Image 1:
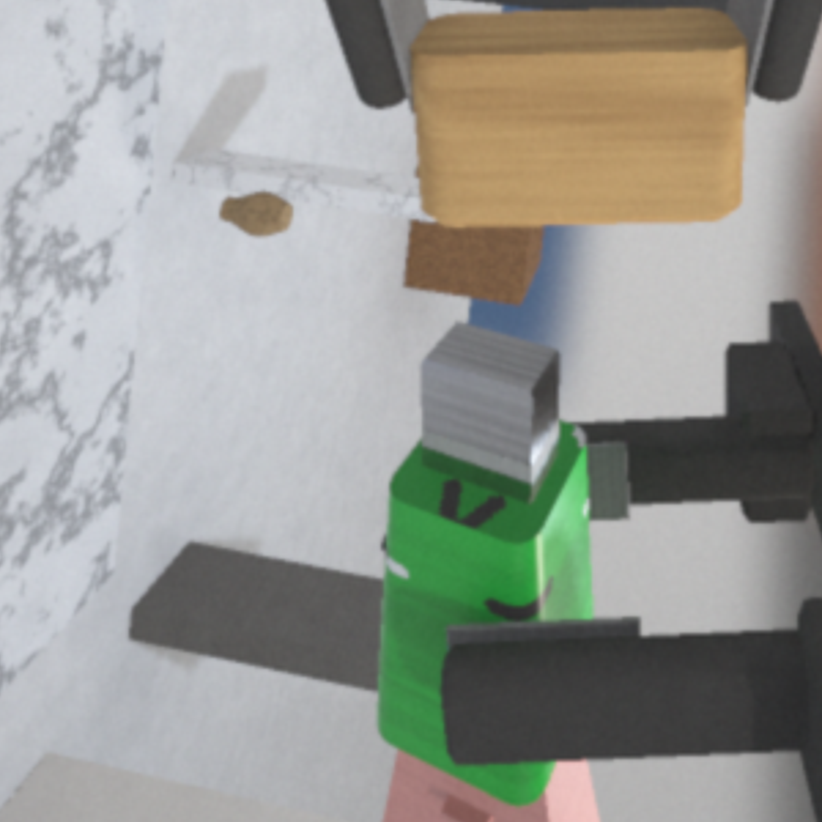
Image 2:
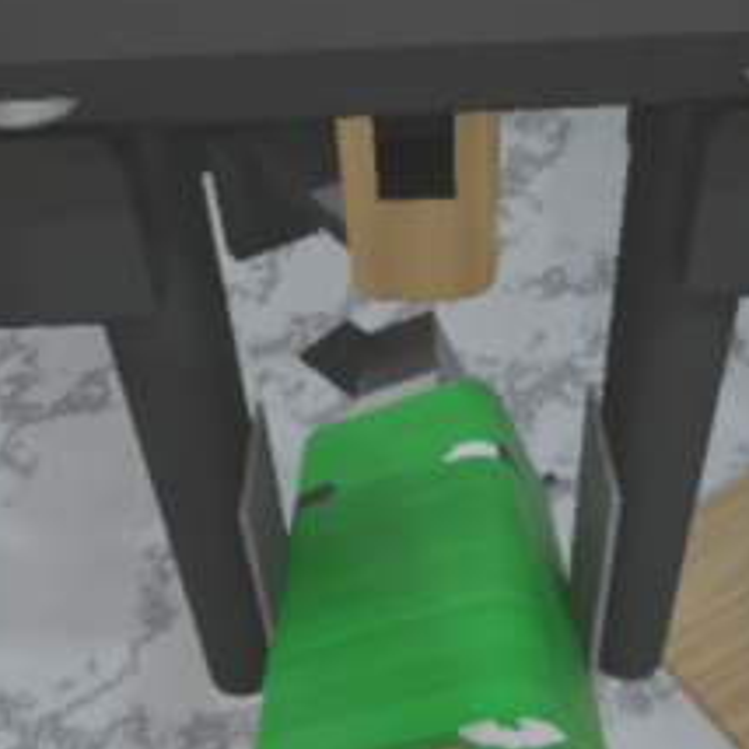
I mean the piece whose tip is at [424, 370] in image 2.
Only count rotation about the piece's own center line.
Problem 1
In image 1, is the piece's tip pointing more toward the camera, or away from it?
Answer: toward

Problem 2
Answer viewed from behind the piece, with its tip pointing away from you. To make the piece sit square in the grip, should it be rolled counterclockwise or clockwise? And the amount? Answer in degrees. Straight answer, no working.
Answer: clockwise, 21.4°
